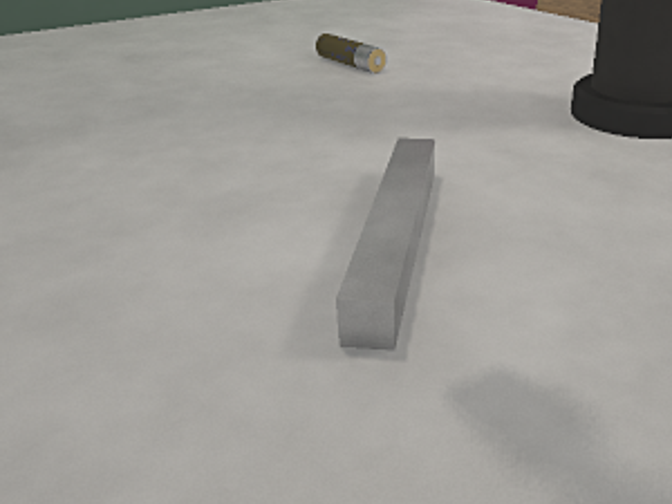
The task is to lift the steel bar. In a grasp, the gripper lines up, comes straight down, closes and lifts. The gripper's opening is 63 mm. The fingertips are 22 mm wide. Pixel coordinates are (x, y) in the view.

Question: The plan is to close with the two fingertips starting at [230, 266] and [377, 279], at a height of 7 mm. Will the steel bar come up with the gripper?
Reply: No
